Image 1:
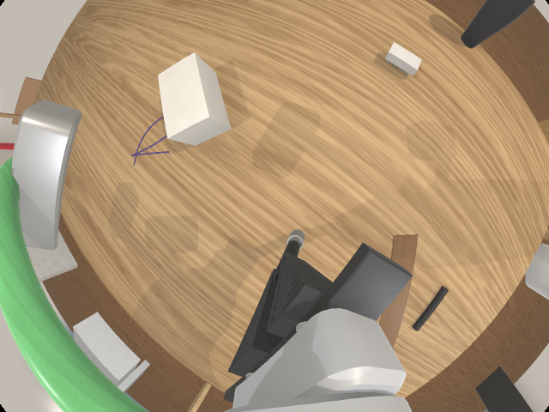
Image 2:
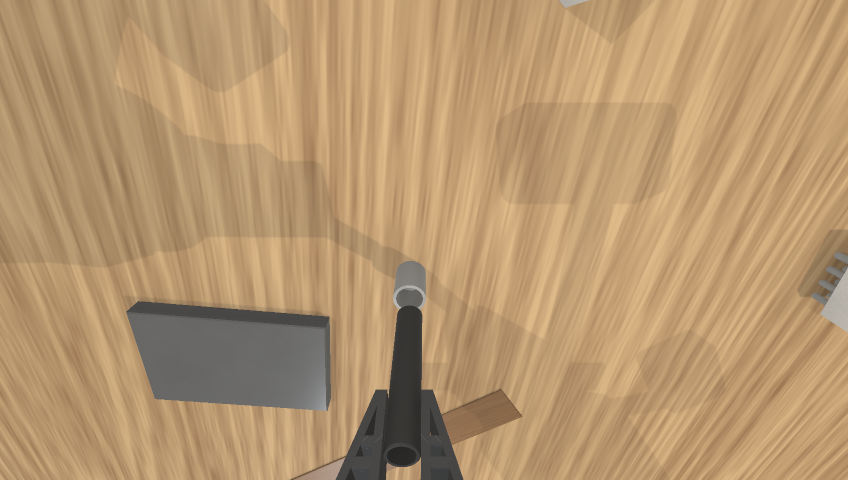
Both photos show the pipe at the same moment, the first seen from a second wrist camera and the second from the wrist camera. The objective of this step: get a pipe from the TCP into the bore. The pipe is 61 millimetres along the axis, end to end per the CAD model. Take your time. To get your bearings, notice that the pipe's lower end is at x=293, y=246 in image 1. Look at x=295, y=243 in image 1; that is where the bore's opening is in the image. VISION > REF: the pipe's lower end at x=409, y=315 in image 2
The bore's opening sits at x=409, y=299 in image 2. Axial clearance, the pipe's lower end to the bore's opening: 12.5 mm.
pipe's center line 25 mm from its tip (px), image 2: x=407, y=359
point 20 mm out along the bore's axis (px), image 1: x=292, y=250
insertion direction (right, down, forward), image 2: [0.00, -0.46, 0.89]
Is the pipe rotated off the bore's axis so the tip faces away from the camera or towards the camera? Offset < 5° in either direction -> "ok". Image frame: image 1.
ok
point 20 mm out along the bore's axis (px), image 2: x=407, y=328
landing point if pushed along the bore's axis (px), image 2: x=410, y=298
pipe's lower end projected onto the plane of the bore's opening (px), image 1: x=294, y=242
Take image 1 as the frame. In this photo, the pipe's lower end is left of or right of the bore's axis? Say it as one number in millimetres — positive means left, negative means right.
0.4
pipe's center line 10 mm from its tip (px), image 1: x=292, y=250
